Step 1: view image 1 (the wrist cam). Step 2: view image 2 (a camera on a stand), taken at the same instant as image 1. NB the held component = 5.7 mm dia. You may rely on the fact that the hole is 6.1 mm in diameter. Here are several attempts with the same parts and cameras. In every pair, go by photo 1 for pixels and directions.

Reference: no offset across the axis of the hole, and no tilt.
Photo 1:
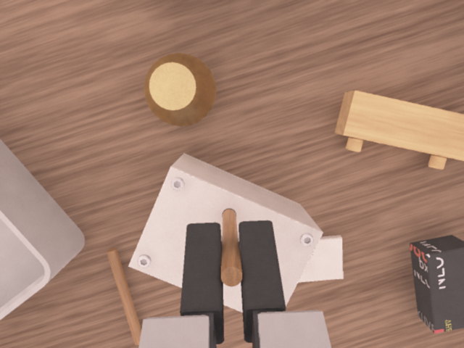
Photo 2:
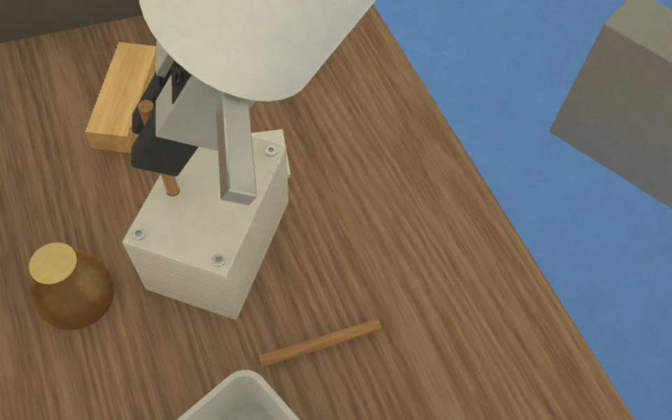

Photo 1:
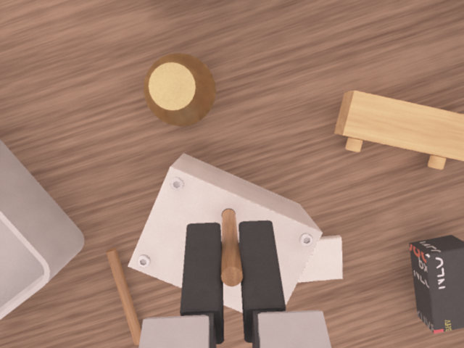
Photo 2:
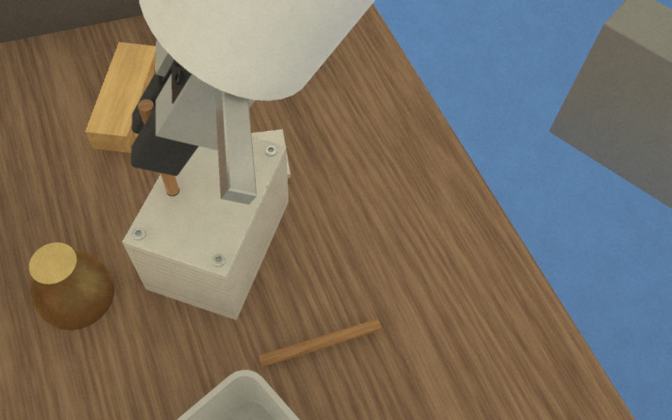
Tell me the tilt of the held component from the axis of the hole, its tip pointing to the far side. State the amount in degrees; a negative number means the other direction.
0
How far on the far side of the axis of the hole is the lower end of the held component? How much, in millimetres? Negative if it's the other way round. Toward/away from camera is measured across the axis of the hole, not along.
0.0
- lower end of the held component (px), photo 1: (228, 215)
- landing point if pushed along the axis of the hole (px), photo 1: (228, 215)
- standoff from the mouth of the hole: 0.6 mm

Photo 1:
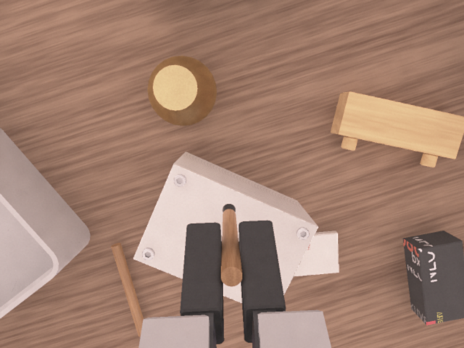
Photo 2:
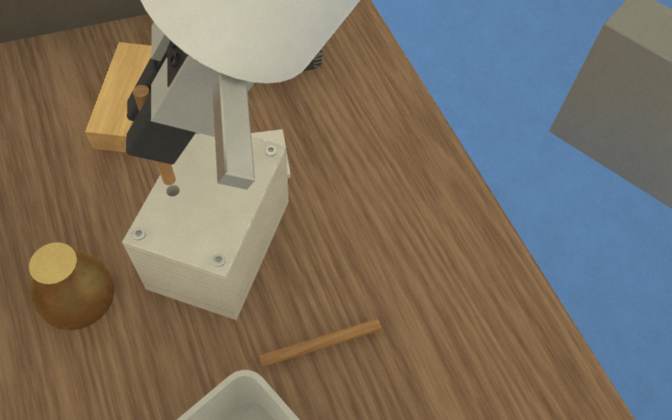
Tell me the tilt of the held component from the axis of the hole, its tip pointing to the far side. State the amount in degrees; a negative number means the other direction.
0
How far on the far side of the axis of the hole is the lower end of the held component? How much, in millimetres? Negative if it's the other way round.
-0.1
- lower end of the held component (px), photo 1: (229, 215)
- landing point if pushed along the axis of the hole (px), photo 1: (229, 209)
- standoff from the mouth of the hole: 9.0 mm

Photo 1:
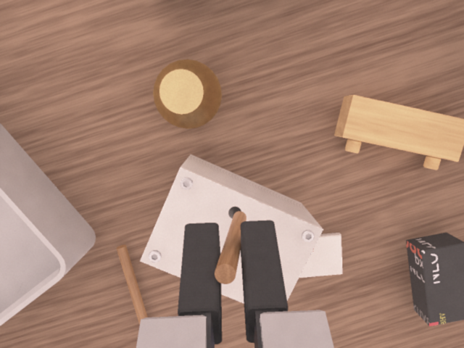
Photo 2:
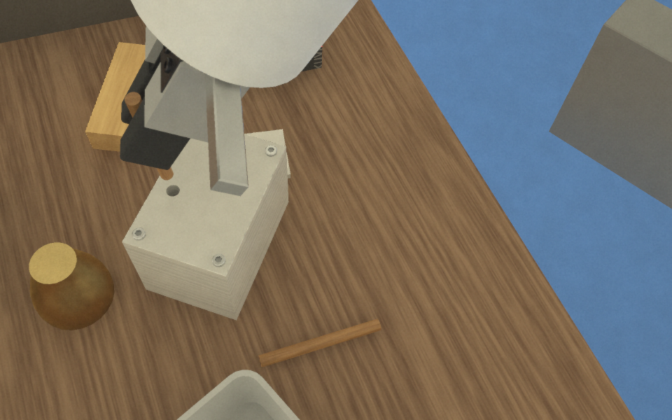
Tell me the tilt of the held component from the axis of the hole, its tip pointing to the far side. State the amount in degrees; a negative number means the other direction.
2
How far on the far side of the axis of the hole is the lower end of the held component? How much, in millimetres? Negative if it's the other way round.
-0.6
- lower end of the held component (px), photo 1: (239, 217)
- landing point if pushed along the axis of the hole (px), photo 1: (239, 211)
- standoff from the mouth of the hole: 10.6 mm
